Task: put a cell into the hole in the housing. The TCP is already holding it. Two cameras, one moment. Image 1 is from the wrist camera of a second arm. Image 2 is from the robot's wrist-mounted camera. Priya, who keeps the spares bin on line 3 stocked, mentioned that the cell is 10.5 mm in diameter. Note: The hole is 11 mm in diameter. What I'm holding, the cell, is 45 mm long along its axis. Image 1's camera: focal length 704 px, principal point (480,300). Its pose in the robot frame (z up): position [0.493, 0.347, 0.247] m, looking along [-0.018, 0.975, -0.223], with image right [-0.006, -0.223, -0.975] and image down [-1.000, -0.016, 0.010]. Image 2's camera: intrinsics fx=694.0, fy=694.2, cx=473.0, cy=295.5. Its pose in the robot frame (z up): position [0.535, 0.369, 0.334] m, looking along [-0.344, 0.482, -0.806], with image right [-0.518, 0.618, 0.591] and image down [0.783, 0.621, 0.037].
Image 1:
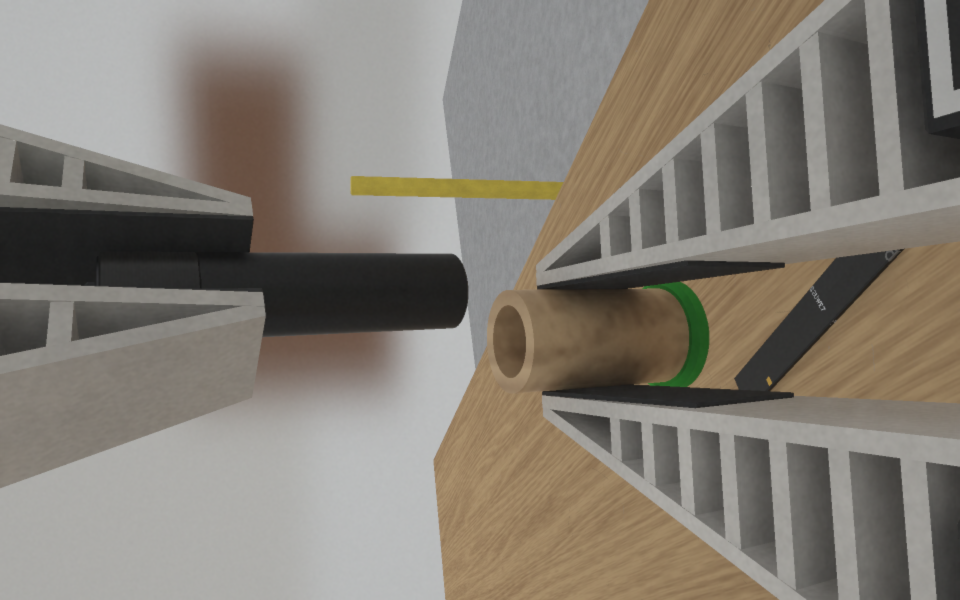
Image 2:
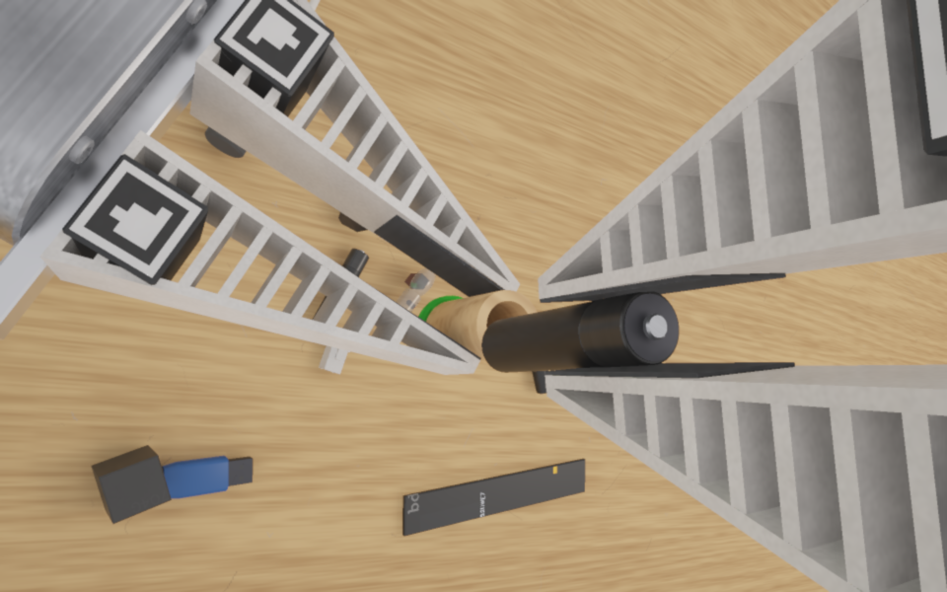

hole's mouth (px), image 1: (508,341)
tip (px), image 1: (453,290)
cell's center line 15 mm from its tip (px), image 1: (349,293)
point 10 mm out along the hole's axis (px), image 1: (447,344)
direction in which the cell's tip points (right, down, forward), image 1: [0.89, -0.02, 0.45]
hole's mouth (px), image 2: (509,326)
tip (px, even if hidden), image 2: (504,345)
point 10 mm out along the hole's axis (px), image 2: (533,323)
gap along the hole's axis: 10.1 mm
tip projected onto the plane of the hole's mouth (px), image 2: (480,347)
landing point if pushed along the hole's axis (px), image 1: (517,290)
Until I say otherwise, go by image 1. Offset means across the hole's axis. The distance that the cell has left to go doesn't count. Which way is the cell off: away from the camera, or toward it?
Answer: toward
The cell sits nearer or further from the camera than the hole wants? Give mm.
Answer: Nearer, 3.2 mm.
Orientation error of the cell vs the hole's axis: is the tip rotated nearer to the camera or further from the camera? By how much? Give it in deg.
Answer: 2 deg further
